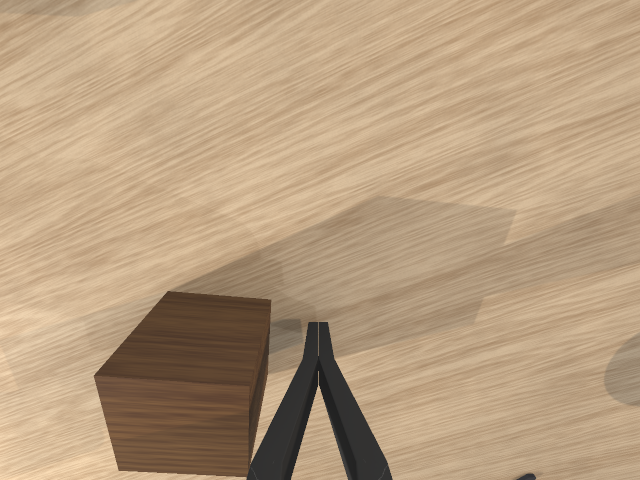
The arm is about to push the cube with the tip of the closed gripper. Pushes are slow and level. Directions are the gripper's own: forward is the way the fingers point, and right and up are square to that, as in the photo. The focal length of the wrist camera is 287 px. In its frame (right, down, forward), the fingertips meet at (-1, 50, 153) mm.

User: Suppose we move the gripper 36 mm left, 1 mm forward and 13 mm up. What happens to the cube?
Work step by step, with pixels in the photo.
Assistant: The push goes from (318, 334) to (247, 315).
In the photo, it goes mostly left.
The center of mass is at (203, 375). Projected to the push's height, it's at (216, 347).
The push's line passes above the center of mass.
Pushing left, above the center of mass, turns it counterclockwise.
Answer: It slides, and turns counterclockwise by about 25° (seen from above).

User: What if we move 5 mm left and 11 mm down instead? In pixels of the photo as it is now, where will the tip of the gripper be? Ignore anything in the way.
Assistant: (309, 349)

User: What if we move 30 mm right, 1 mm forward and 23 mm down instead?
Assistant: (371, 364)

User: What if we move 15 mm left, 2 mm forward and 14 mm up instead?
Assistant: (289, 311)
